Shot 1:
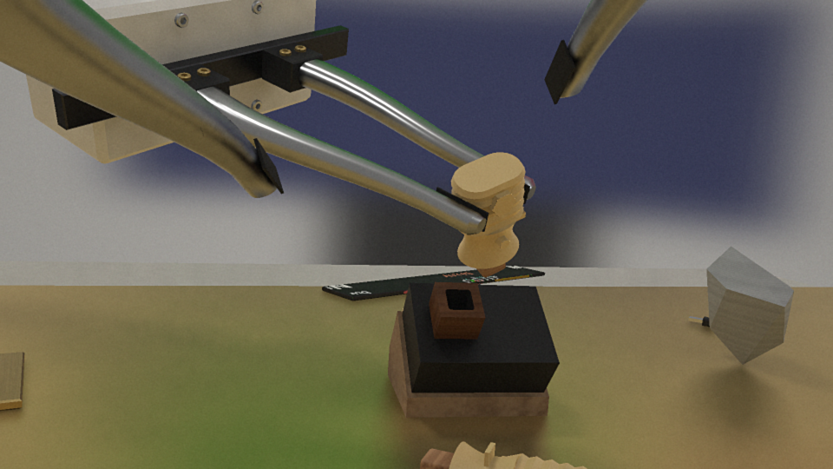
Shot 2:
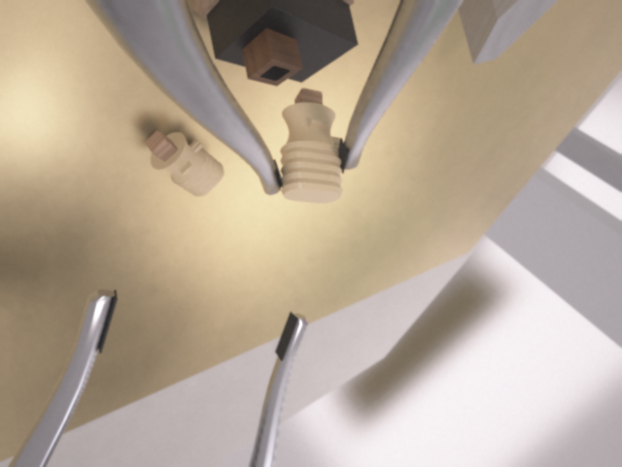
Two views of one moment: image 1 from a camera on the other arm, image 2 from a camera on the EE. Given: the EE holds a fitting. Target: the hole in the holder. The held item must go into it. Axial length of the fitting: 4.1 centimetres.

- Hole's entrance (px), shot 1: x=459, y=299
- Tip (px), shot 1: x=488, y=265
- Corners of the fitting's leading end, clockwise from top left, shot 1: x=471, y=262, x=491, y=252, x=505, y=268, x=484, y=278
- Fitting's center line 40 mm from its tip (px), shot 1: x=488, y=173
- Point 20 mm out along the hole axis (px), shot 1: x=473, y=258
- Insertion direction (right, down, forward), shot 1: [-0.16, 0.71, 0.69]
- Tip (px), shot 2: x=308, y=95
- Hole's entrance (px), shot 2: x=275, y=73
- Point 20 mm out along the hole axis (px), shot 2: x=285, y=124
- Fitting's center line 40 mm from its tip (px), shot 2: x=312, y=194
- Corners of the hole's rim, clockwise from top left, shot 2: x=258, y=76, x=273, y=65, x=291, y=70, x=276, y=81
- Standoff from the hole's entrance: 10.2 mm
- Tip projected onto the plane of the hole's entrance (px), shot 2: x=302, y=70
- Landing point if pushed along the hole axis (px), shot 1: x=481, y=285
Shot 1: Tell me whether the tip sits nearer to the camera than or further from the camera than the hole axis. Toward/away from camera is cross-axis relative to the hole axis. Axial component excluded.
Further
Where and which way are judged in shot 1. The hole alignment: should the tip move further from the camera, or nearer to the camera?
Nearer
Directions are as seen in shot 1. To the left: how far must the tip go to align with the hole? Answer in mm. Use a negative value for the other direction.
5.3
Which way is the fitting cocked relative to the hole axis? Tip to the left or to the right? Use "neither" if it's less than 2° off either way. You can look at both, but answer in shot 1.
Right
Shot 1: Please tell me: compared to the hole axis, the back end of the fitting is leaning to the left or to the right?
Left
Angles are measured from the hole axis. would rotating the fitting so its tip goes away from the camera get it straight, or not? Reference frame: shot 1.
no
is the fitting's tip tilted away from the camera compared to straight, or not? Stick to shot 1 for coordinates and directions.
yes
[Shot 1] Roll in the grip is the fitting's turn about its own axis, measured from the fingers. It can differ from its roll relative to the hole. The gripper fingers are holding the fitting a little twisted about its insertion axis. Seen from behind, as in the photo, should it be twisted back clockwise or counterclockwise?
Counterclockwise
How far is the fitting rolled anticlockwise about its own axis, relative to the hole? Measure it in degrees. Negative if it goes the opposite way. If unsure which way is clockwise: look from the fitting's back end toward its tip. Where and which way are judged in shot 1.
23
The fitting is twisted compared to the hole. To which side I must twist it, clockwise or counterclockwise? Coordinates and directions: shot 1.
Clockwise
